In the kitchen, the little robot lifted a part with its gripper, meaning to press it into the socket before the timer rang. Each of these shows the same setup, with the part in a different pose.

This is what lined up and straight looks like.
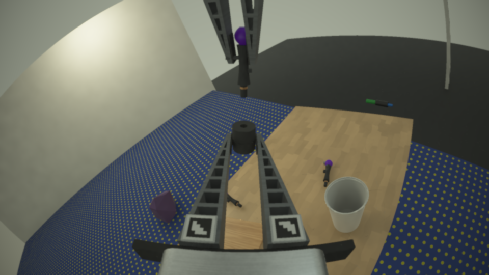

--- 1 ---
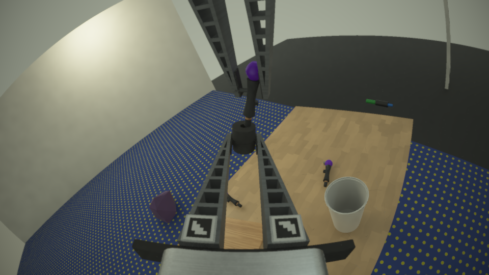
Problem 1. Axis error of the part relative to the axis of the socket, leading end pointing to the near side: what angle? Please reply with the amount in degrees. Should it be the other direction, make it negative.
-2
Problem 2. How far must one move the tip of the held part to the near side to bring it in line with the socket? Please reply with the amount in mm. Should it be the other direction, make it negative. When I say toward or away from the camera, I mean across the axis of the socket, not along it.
-0.3
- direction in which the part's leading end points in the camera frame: [-0.11, 0.82, 0.56]
